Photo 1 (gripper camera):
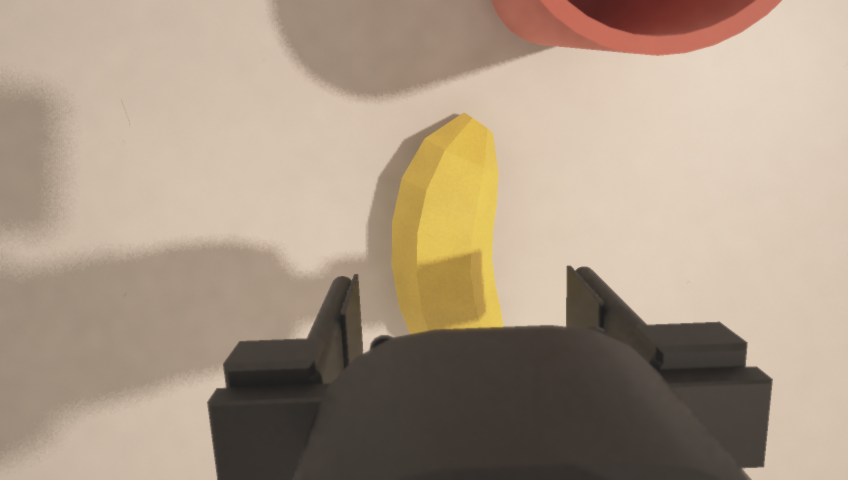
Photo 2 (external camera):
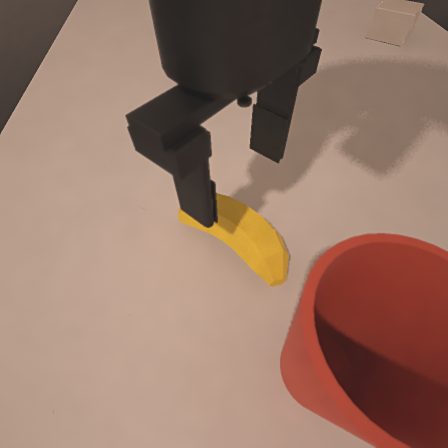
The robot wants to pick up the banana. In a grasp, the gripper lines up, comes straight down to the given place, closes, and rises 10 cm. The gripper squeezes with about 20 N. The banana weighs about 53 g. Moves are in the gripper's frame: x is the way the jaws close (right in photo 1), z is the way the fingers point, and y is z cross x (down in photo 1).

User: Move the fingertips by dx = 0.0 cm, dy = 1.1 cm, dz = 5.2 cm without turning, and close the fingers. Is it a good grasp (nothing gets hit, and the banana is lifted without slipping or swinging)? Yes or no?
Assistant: Yes

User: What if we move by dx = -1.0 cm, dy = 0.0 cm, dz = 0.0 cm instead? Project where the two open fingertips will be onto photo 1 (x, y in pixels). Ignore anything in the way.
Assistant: [324, 314] and [529, 306]

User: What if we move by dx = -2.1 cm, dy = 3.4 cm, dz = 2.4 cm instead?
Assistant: [310, 388] and [482, 381]

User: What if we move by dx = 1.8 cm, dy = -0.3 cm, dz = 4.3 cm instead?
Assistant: [426, 258] and [589, 251]

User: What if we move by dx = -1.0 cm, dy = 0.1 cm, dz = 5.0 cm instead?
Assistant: [343, 267] and [502, 261]

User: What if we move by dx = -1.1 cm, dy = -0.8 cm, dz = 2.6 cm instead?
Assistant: [332, 258] and [511, 251]

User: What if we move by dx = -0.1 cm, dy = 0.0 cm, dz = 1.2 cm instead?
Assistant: [362, 299] and [554, 291]

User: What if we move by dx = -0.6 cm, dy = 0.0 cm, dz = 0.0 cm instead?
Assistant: [337, 313] and [542, 305]
